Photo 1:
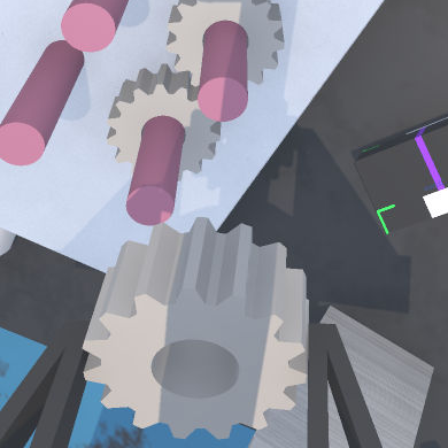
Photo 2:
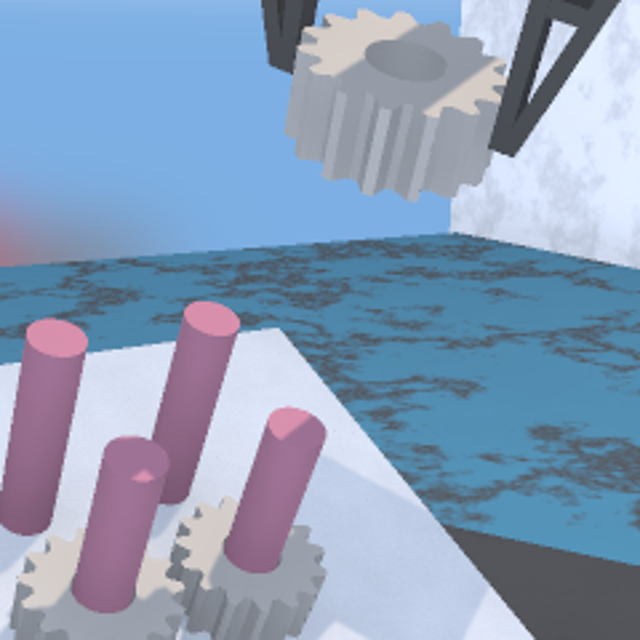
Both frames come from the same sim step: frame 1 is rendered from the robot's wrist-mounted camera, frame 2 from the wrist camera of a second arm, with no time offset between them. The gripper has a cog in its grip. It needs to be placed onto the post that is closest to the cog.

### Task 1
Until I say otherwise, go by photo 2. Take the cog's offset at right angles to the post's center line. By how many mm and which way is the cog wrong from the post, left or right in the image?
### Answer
2.2 mm left

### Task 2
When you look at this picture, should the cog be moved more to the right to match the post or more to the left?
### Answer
right

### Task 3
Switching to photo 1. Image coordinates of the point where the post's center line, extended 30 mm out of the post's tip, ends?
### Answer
(220, 160)

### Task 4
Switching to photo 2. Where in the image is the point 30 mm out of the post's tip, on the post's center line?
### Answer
(338, 315)

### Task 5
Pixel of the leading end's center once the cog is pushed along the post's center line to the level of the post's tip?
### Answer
(284, 433)

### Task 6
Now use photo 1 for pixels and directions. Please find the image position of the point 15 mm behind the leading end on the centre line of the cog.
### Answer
(196, 366)

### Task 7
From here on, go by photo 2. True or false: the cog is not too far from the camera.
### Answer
True

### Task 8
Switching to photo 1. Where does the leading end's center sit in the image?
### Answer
(207, 294)

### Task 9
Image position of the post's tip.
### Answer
(222, 99)

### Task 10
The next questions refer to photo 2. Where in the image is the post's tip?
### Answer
(297, 427)

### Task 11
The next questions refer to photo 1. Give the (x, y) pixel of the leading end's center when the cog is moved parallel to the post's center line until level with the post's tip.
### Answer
(218, 112)

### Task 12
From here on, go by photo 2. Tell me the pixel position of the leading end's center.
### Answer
(387, 143)

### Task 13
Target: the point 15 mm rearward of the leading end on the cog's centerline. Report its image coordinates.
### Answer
(405, 63)

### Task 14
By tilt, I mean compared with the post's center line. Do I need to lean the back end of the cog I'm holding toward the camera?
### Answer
No.

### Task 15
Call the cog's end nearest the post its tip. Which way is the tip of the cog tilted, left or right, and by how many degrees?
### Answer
Right, 6 degrees

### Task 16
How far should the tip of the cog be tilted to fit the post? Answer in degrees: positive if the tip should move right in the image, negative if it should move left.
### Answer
-6°

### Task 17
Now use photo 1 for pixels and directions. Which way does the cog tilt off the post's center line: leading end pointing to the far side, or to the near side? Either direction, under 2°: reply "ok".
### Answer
near side

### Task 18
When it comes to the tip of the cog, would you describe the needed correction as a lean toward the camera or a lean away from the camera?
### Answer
Away

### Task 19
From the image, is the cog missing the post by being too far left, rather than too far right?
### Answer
Yes

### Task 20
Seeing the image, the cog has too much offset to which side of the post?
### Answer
The left

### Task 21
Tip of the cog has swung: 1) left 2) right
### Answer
2

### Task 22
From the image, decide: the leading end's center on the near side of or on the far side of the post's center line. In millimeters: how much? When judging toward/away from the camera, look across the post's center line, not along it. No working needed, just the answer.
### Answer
far side, 3.9 mm
